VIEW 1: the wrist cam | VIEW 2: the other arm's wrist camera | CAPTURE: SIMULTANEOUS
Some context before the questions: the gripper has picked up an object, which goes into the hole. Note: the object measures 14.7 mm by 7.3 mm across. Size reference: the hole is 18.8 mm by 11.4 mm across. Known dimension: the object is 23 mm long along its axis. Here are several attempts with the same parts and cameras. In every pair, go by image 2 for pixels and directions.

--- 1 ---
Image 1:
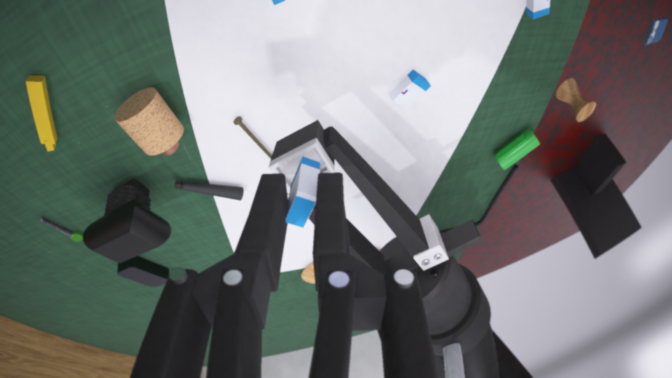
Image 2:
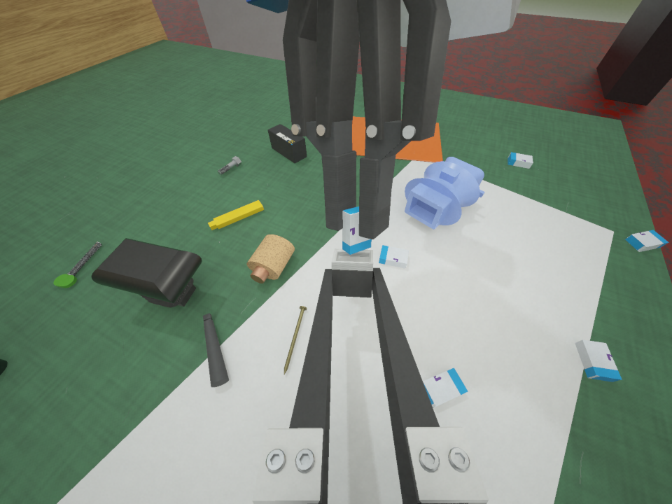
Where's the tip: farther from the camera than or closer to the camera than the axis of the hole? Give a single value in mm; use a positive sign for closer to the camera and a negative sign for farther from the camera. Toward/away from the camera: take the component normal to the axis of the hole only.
0
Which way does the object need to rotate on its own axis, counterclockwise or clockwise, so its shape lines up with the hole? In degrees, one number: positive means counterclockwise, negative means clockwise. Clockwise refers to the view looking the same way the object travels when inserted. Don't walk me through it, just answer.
-39
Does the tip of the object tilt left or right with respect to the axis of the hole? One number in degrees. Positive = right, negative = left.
0
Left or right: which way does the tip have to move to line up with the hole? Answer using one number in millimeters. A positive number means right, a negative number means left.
-2
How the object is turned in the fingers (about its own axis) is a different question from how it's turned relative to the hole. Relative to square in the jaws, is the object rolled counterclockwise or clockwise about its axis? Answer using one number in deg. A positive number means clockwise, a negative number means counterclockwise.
23

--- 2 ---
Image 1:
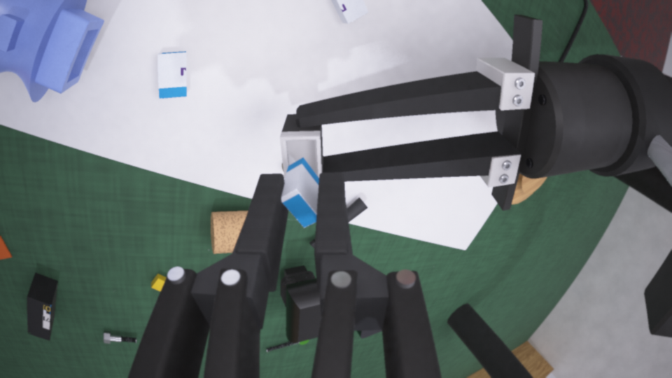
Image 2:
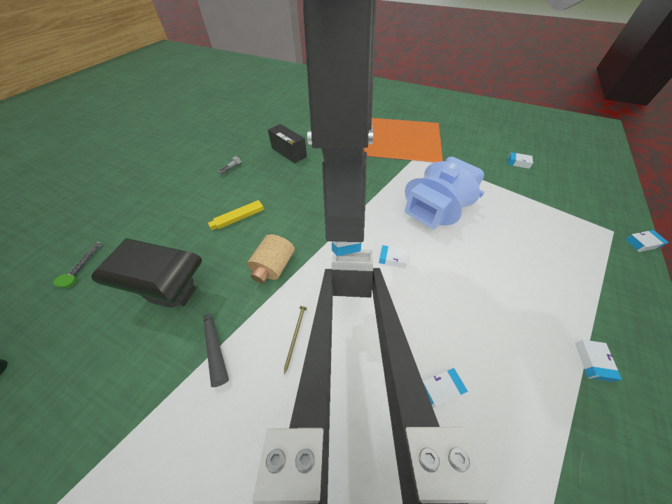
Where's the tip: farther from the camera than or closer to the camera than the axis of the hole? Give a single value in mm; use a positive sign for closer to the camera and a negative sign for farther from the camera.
2
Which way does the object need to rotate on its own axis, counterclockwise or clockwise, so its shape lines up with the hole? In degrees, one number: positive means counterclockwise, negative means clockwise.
-31
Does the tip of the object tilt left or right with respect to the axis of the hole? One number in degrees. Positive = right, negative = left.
-3
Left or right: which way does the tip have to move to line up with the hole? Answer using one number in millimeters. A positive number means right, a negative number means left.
4
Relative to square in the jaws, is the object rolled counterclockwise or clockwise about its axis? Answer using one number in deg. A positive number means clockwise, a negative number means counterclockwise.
-31

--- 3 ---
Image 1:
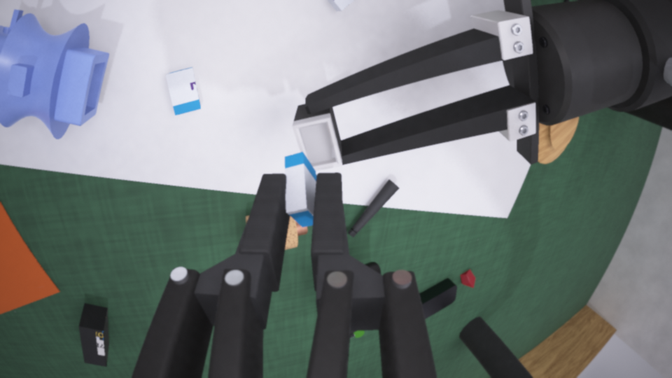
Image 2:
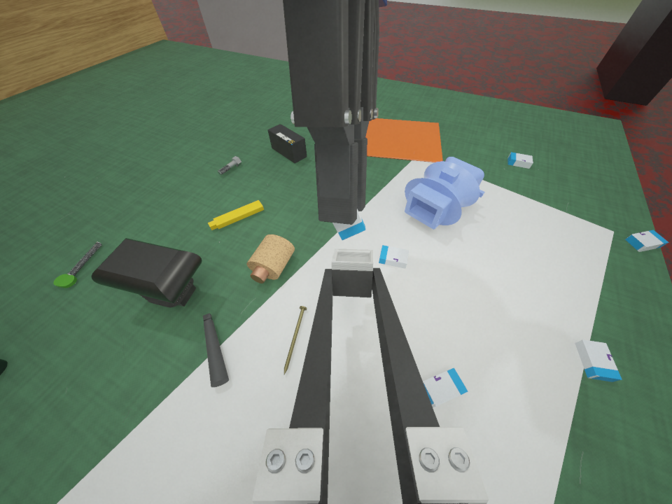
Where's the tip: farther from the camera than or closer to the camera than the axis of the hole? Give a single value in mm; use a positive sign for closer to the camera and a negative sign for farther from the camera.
-6
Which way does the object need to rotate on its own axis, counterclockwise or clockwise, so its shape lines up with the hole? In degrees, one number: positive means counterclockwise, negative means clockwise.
-5
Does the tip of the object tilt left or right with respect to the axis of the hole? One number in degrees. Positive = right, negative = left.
26
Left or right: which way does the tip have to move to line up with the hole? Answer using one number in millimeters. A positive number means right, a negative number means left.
0
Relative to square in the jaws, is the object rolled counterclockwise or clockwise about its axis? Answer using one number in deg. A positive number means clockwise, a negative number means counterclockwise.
-15

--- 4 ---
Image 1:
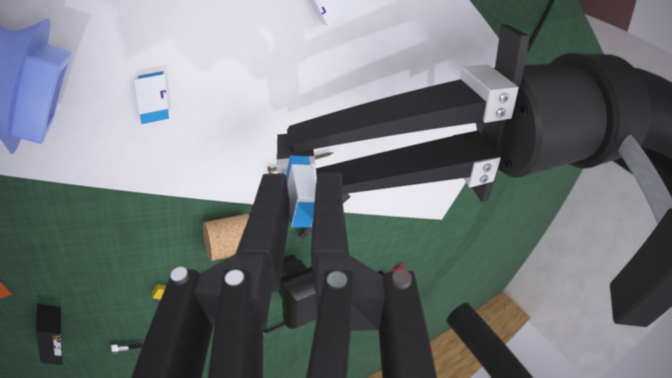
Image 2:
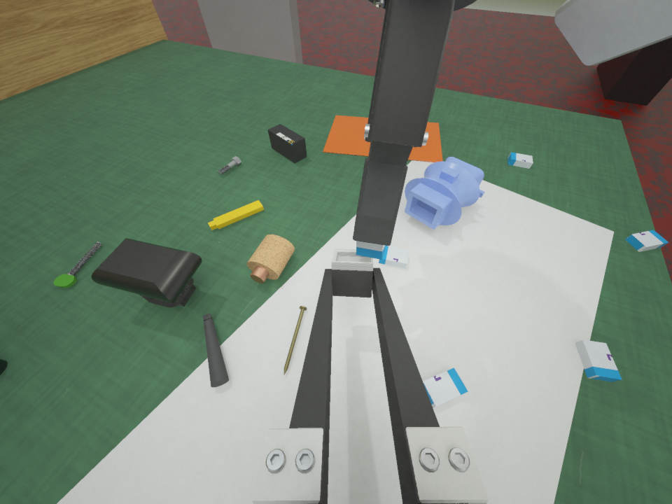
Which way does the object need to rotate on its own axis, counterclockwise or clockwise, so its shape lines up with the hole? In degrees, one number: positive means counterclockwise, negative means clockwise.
15
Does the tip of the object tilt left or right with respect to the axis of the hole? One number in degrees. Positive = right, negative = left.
0
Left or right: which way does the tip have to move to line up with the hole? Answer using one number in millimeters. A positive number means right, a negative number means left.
-10
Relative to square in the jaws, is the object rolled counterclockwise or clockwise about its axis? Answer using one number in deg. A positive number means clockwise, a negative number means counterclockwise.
15
